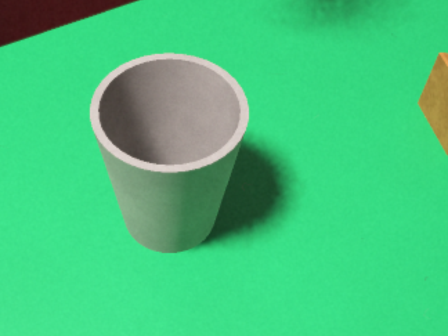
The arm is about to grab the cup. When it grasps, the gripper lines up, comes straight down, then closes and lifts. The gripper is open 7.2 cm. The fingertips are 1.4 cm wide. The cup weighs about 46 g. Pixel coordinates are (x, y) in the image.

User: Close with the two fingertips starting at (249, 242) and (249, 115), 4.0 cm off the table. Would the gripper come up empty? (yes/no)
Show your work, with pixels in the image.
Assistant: Way in: clear.
The fingers overlap it by 3.7 cm from their tips.
They only catch its edge, so the first finger pushes it aside.
Answer: yes
